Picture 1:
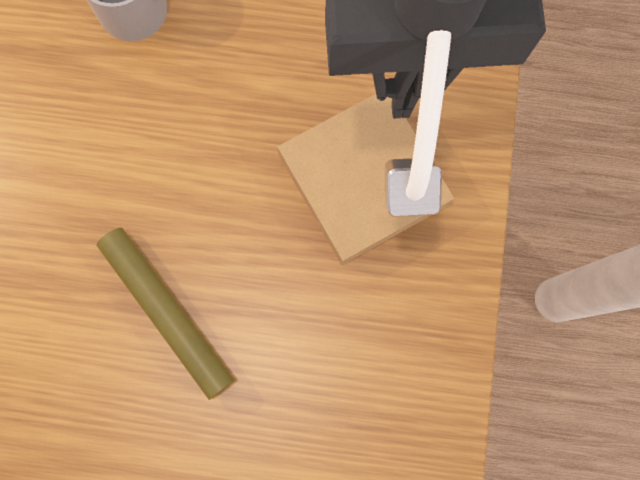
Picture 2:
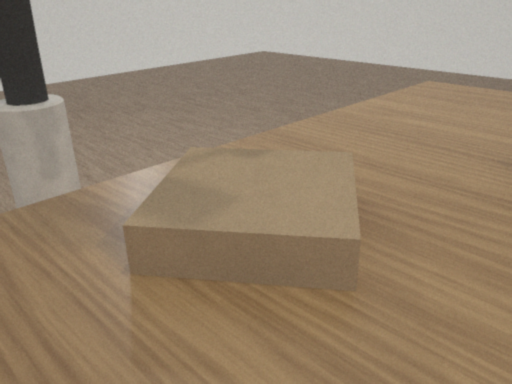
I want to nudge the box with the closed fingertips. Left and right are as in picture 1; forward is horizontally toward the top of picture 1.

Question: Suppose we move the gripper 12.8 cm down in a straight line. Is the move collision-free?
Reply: No.
